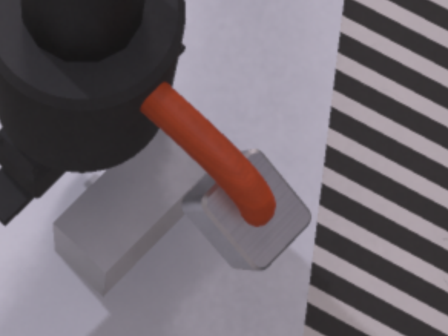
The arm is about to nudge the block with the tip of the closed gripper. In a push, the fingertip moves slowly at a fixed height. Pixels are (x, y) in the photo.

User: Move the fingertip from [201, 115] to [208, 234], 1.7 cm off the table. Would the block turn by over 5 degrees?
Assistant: Yes.
